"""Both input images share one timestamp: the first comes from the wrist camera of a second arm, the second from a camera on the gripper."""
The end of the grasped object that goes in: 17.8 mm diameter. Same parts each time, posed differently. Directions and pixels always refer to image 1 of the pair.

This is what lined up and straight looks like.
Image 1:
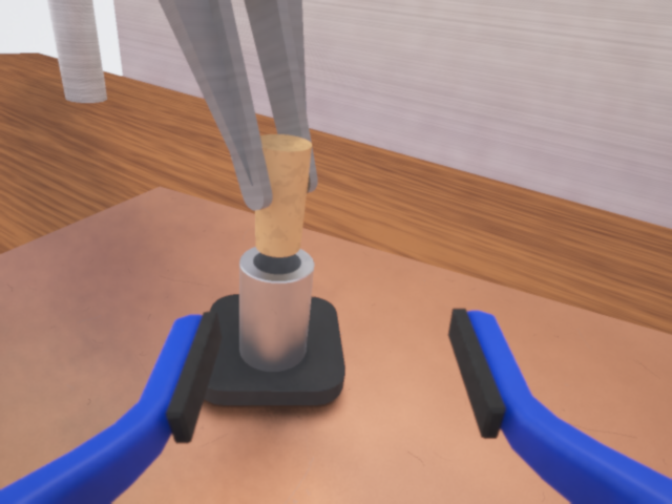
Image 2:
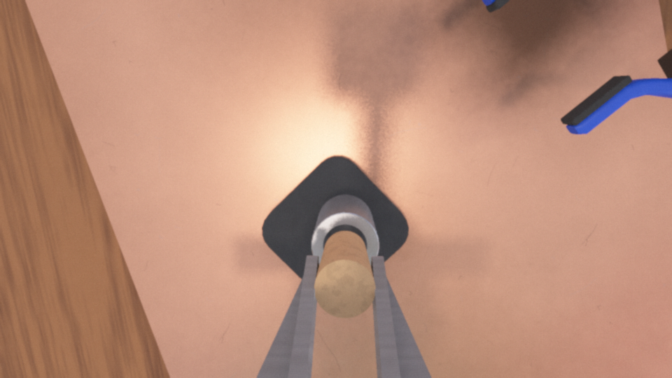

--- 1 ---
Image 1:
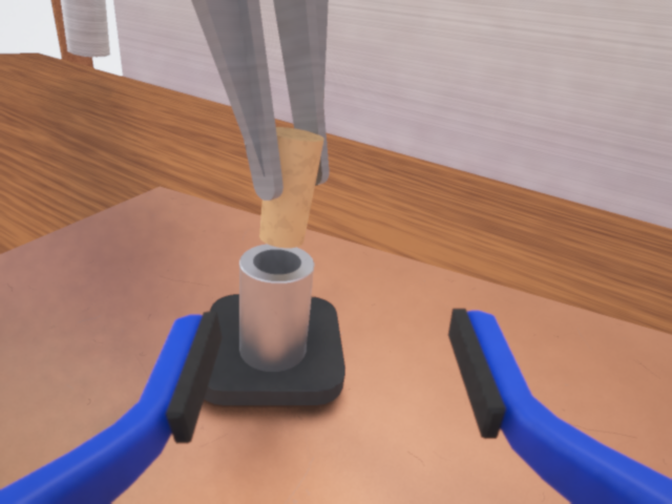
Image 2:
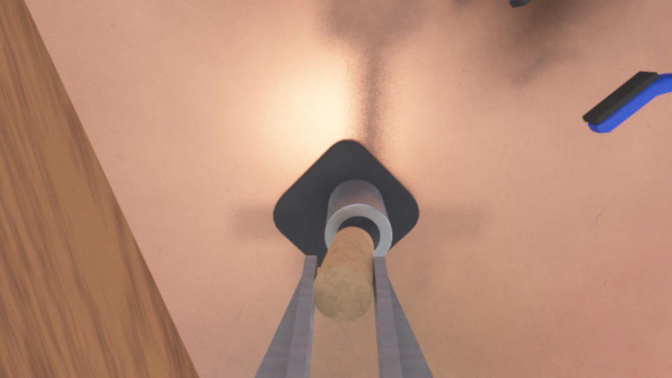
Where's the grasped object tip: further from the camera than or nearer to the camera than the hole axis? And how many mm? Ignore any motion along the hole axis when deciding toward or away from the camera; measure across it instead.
2.3 mm further

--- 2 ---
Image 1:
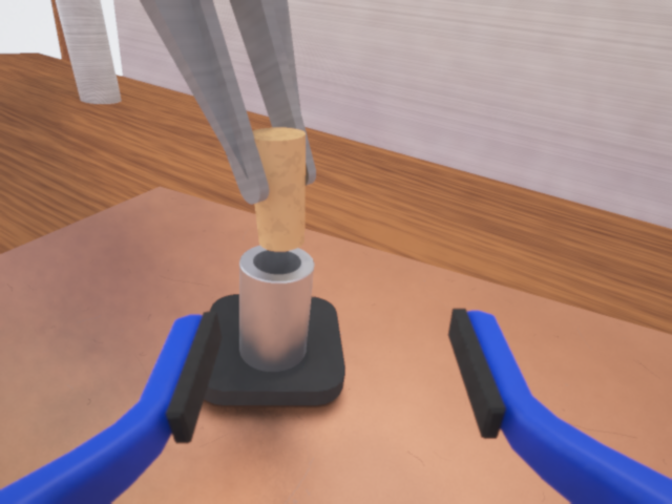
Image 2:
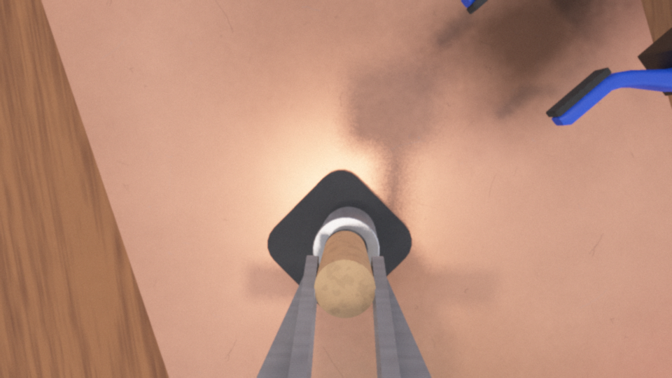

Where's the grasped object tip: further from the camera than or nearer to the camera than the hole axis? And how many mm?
1.2 mm nearer

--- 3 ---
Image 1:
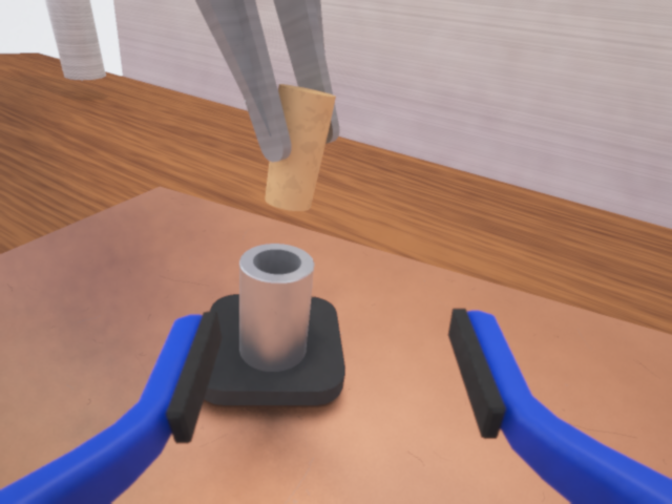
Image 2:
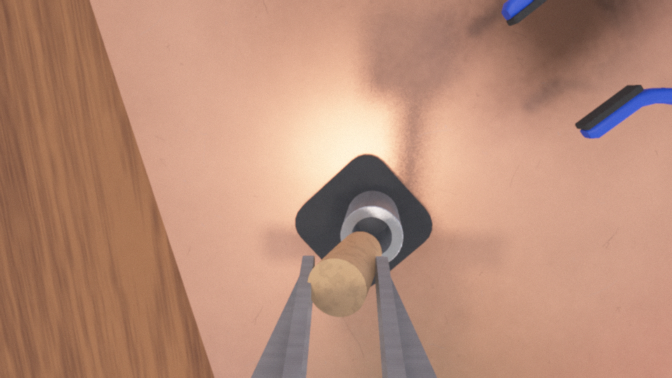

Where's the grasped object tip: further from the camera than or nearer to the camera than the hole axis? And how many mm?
2.8 mm further

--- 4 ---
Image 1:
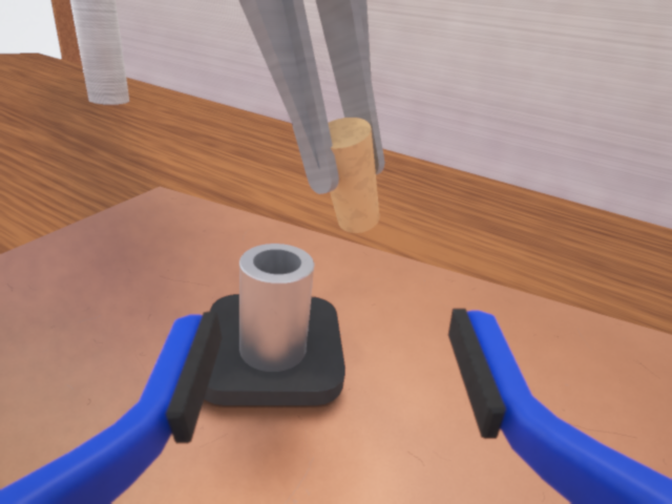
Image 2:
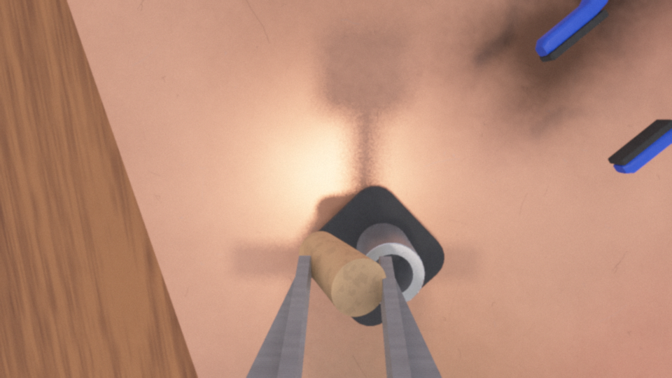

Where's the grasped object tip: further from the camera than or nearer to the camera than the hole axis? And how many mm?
15.4 mm further

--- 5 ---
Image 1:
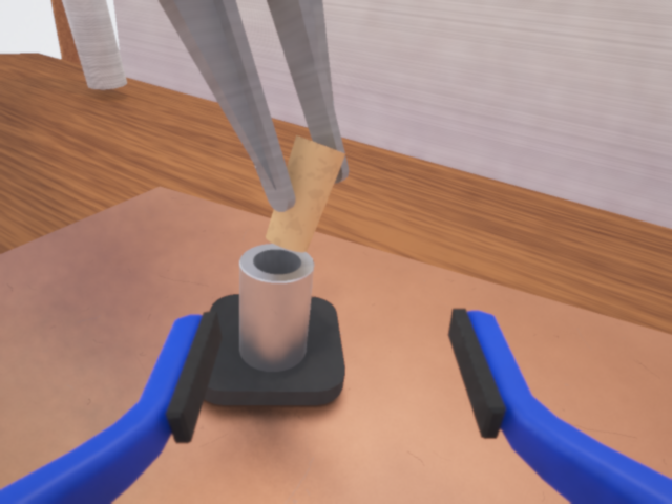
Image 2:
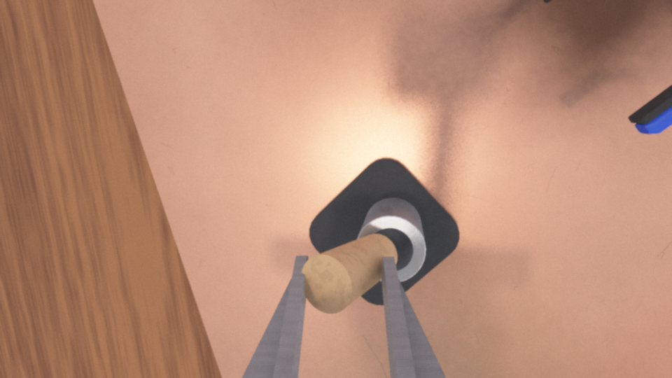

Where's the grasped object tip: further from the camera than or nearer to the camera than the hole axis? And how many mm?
3.6 mm further
